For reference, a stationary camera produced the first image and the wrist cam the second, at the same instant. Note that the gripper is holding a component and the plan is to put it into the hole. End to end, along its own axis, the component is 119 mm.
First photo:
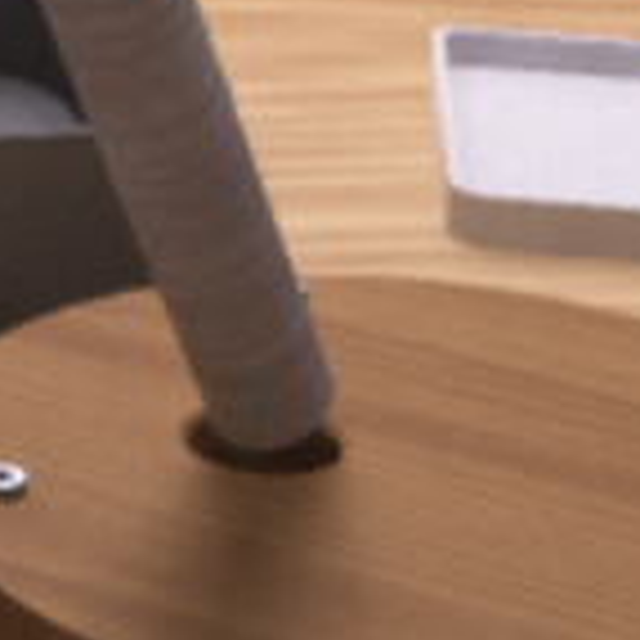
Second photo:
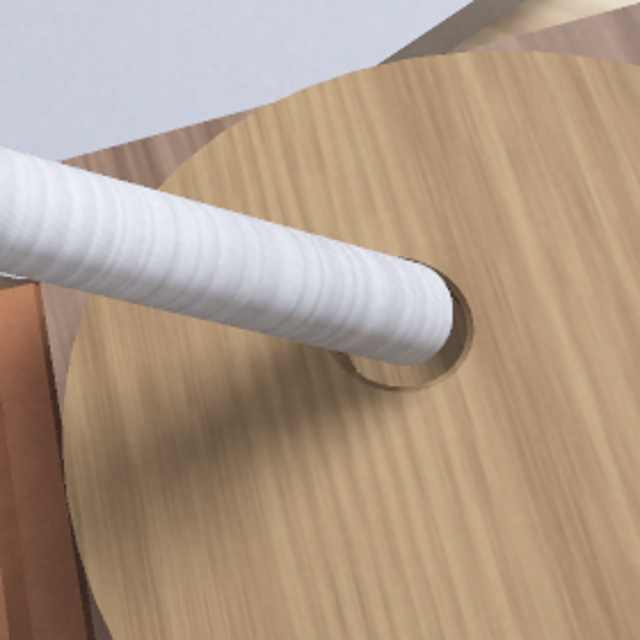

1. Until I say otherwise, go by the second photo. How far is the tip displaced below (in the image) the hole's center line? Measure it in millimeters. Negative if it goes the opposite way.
-0.4

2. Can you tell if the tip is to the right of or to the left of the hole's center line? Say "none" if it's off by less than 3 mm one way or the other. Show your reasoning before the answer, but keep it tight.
Tip at [404, 313], hole at [394, 323]
Gap along the axis ≈ 3.5 mm
Pushed straight in, it lands at [408, 318]
Its miss has a component of 15.0 px right
Scale that way ≈ 8.67 px/mm
Offset = 15.0 / 8.67 = 1.7 mm
Answer: none

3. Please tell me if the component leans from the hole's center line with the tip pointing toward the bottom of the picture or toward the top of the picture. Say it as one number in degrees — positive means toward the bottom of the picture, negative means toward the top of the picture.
5
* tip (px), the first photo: [271, 399]
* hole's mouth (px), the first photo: [264, 437]
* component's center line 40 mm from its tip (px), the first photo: [161, 110]
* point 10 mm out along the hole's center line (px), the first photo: [271, 345]
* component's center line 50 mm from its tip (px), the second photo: [84, 231]
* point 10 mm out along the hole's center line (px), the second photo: [380, 307]
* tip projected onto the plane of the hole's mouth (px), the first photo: [269, 431]

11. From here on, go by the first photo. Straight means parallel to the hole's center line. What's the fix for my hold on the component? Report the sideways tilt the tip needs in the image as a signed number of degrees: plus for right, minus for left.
-18°

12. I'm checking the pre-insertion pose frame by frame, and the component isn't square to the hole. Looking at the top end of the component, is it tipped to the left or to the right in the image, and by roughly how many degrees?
To the left, about 18°
